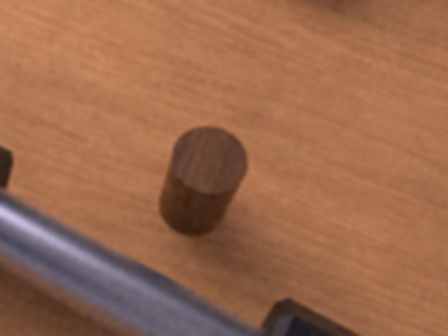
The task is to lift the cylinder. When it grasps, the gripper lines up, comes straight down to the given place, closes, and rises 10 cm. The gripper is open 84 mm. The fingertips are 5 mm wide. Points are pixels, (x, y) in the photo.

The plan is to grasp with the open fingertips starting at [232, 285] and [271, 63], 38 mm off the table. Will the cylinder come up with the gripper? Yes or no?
No
